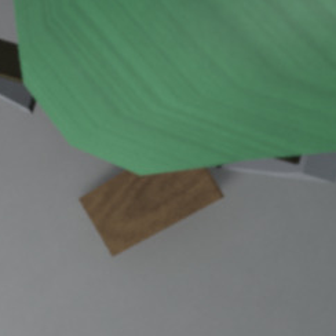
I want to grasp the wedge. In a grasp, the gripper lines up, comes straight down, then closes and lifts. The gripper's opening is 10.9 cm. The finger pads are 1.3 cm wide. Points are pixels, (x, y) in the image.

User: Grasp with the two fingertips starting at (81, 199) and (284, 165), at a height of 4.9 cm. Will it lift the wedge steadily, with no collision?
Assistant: No.
